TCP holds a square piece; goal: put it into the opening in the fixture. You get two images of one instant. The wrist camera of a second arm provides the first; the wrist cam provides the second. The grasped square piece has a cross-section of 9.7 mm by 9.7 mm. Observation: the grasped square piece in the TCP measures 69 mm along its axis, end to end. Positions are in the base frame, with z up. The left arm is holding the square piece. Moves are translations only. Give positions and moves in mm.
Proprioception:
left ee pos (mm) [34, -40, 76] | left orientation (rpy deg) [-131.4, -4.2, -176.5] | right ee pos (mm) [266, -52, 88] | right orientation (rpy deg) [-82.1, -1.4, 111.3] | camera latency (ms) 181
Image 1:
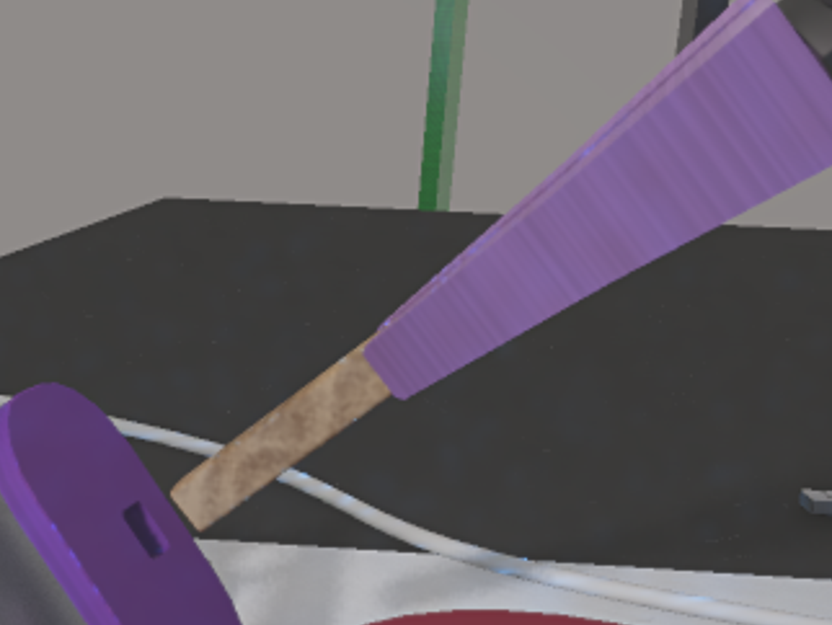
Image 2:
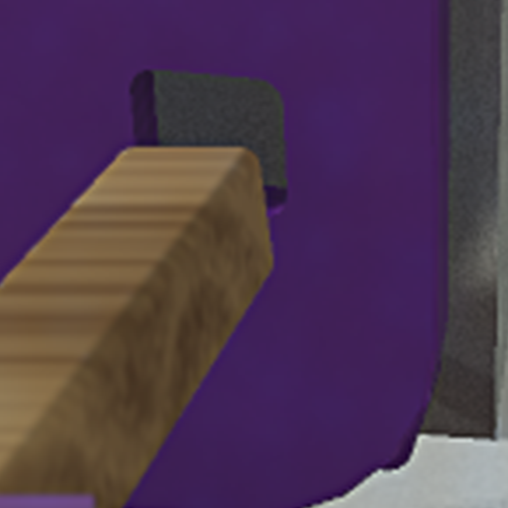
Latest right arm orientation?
[-82.1, -1.4, 111.3]

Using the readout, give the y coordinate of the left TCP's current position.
-40
